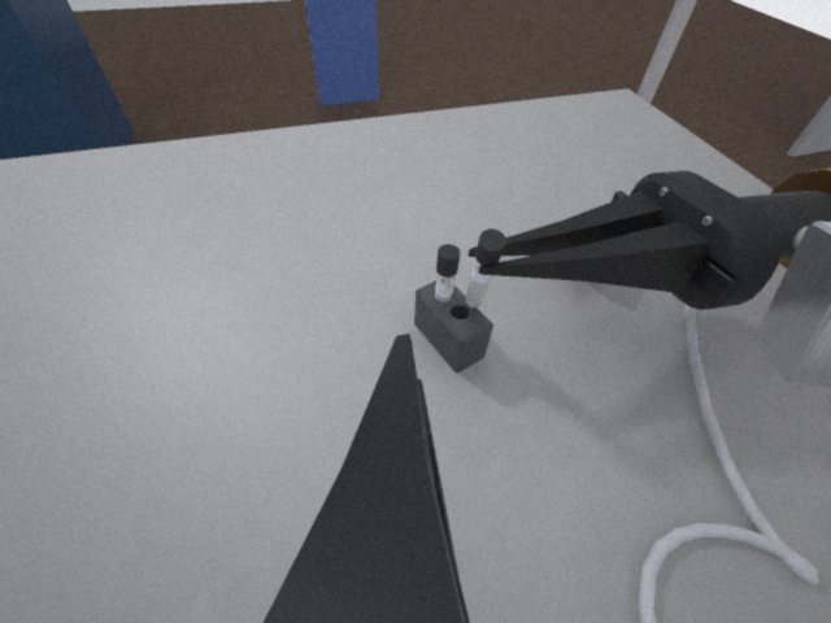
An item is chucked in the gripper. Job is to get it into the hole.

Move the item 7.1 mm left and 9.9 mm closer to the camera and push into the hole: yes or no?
No. Tilt the item's rear end 2° left and 14° farther from the camera, pivoting on its tip. Then make that move, and slide it straight in.
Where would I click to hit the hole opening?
(459, 311)
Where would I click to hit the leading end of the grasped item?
(473, 300)
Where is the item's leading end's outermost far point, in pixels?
(475, 293)
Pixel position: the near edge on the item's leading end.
(472, 307)
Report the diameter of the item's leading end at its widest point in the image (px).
16
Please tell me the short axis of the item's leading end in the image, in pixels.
14
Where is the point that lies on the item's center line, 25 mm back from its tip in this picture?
(479, 281)
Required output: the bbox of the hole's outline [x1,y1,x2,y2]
[450, 304, 469, 318]
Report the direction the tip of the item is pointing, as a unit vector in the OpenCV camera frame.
[-0.01, 0.43, 0.90]
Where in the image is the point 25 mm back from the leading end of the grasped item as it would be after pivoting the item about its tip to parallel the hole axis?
(479, 272)
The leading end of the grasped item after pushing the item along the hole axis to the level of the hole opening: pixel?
(473, 302)
